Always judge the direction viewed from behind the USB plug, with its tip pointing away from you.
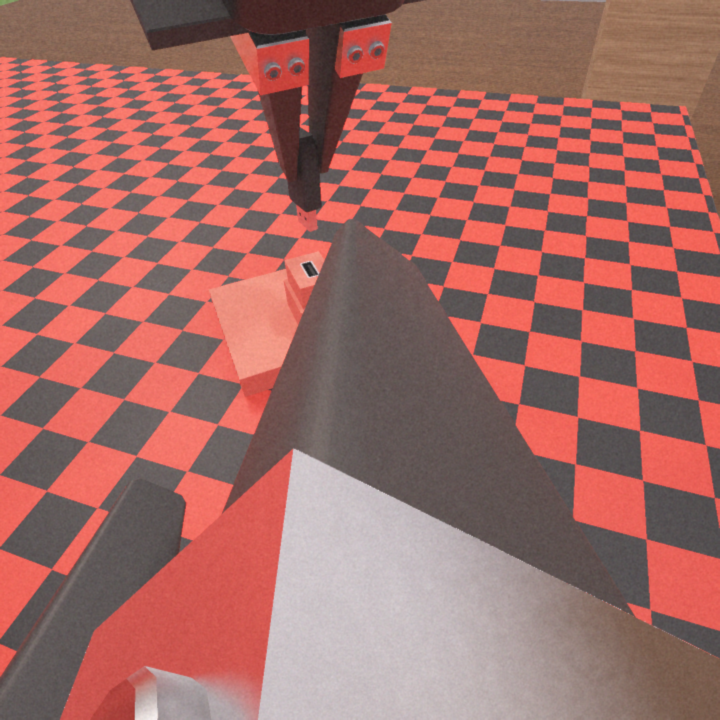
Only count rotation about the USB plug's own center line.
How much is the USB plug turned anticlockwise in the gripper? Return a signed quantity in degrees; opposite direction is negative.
8

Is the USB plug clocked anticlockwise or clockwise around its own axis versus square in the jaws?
Anticlockwise
